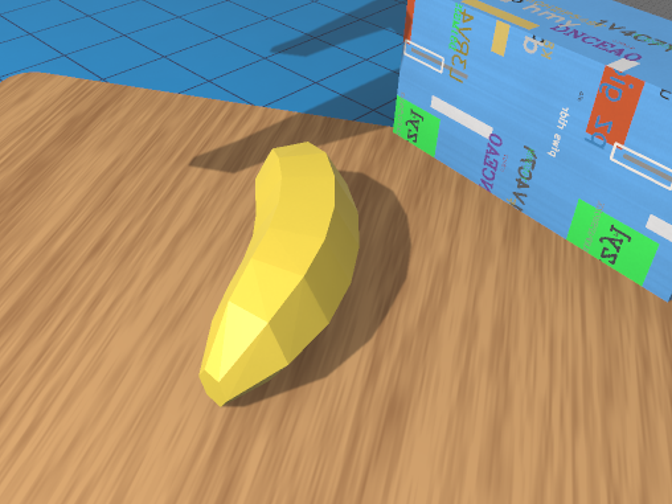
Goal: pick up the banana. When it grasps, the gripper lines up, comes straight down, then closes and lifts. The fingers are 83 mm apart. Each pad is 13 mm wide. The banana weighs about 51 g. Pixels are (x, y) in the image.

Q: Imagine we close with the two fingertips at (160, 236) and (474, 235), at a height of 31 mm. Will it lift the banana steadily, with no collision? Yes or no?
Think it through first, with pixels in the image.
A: Way in: clear.
Between the pads: nothing. They close 3 mm short of it.
Answer: No
